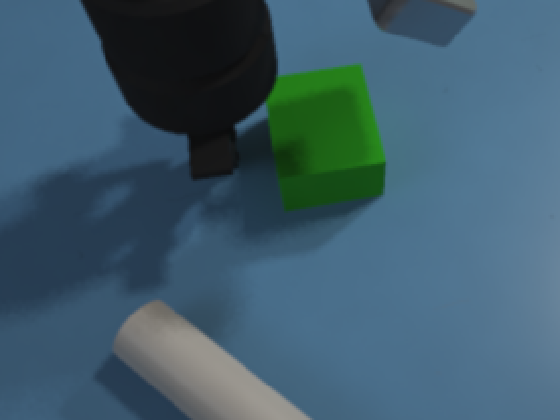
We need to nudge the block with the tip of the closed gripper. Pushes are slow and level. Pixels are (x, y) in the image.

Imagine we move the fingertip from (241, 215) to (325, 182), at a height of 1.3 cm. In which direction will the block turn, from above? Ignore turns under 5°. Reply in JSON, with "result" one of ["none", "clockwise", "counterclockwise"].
{"result": "counterclockwise"}

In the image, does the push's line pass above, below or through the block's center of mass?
Below it

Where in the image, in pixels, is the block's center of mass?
(323, 137)
